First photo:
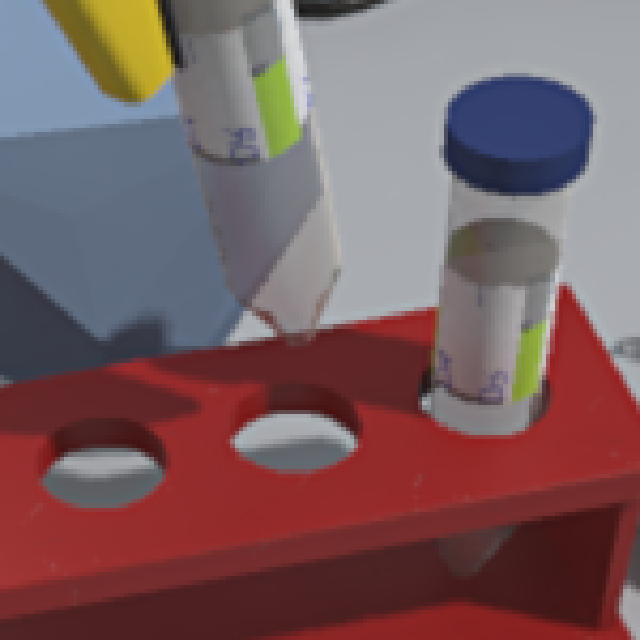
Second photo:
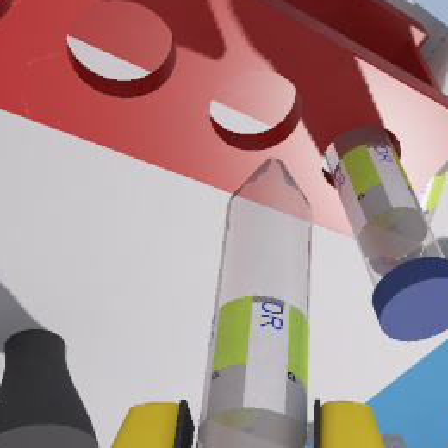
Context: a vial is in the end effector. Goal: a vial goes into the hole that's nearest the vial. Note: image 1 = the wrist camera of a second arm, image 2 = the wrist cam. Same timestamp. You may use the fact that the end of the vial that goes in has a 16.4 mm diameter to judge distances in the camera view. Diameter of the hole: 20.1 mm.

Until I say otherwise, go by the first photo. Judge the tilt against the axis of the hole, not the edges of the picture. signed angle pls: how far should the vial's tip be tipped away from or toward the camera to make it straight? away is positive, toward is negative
-11°

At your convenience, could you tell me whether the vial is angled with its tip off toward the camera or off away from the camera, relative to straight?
Away

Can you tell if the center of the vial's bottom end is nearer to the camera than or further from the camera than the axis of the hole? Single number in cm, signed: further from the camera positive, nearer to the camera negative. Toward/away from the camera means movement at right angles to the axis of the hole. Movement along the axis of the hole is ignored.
0.0

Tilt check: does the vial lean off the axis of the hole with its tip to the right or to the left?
Right

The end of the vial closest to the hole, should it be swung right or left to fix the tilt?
It should be swung left.

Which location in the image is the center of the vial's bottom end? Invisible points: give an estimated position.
x=299, y=334

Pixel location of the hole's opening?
x=294, y=426

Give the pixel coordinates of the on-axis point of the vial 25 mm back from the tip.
x=271, y=216

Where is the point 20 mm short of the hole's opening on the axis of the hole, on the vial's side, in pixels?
x=298, y=323

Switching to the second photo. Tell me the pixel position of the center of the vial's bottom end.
x=273, y=165

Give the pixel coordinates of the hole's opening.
x=256, y=112

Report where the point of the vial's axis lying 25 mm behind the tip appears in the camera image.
x=267, y=251

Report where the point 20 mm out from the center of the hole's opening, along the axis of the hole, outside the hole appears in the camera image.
x=275, y=172

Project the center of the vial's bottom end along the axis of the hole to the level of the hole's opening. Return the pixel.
x=256, y=112

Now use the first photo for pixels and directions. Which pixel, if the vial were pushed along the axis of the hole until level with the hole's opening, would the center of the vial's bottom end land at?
x=295, y=426
